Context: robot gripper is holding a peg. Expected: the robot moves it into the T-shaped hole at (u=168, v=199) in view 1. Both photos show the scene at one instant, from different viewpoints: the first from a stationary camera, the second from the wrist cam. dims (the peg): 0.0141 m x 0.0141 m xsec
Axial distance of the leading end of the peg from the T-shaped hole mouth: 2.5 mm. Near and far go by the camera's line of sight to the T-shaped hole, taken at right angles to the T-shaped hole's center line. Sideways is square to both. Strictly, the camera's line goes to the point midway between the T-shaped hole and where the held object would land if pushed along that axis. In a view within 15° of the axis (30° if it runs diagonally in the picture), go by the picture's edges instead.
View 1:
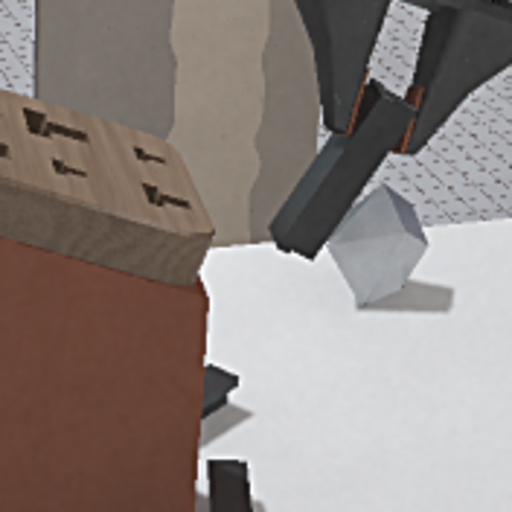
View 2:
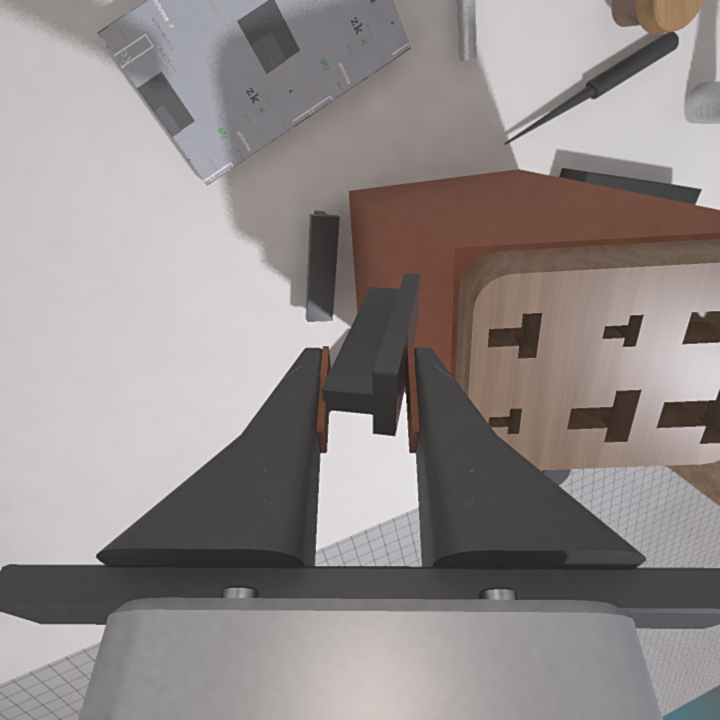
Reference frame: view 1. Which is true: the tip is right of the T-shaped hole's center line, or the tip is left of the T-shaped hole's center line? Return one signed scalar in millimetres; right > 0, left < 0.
39.5

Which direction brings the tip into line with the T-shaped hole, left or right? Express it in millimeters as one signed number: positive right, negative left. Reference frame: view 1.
-39.5

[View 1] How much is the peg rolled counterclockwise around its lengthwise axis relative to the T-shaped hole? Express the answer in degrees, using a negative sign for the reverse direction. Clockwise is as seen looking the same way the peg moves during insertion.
-3

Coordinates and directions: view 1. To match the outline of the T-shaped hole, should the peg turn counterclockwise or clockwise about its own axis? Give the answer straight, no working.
counterclockwise

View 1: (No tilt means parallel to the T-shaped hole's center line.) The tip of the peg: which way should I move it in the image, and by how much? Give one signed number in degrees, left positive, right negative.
-10°

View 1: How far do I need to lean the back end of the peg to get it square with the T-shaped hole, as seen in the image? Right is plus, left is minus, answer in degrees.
-10°

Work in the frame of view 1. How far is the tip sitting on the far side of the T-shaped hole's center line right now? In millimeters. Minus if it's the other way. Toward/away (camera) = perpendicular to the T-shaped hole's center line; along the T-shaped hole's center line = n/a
-2.1
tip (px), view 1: (291, 248)
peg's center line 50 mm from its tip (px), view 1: (385, 112)
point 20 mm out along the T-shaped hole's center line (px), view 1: (193, 141)
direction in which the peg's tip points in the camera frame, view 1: [-0.50, 0.80, 0.32]
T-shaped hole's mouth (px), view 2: (513, 337)
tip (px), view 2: (394, 296)
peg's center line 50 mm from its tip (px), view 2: (364, 387)
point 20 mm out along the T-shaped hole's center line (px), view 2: (533, 370)
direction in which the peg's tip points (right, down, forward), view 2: [0.18, -0.48, 0.86]
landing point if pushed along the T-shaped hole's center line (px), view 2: (394, 292)
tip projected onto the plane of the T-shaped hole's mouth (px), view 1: (287, 255)

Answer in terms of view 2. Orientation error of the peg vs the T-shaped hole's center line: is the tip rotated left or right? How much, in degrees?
right, 9°

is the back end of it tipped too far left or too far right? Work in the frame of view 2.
left
